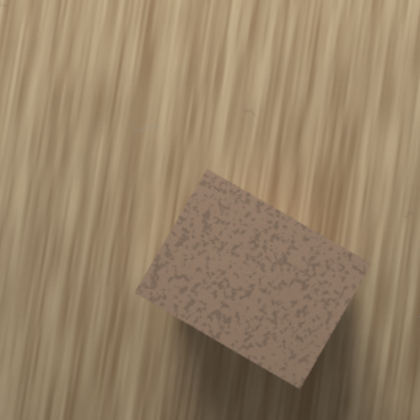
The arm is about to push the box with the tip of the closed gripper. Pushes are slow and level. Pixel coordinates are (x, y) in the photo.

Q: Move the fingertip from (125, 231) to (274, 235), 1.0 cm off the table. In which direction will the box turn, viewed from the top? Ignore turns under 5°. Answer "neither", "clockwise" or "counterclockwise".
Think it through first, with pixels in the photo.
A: In the photo, it goes mostly right.
The center of mass is at (256, 271). Projected to the push's height, it's at (258, 267).
The push's line passes above the center of mass.
Pushing right, above the center of mass, turns it clockwise.
Answer: clockwise
